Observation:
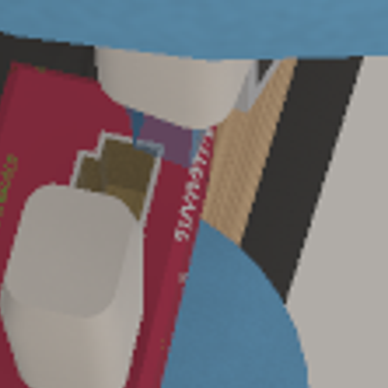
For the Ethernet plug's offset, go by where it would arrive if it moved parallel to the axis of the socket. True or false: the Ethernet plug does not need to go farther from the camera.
False

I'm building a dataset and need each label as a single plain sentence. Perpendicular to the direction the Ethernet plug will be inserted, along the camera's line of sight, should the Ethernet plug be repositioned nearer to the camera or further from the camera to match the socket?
It should be repositioned further from the camera.

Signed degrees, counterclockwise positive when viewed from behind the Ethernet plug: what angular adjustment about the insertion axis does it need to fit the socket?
+9

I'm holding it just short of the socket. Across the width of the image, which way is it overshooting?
To the right.

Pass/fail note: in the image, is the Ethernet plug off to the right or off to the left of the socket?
Off to the right
